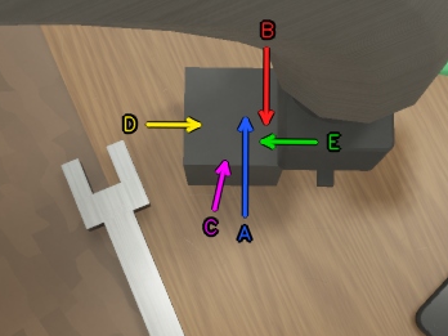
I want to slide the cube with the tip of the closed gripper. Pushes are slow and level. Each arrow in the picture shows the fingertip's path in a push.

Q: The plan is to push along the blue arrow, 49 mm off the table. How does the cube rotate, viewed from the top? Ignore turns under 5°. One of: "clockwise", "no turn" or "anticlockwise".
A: anticlockwise
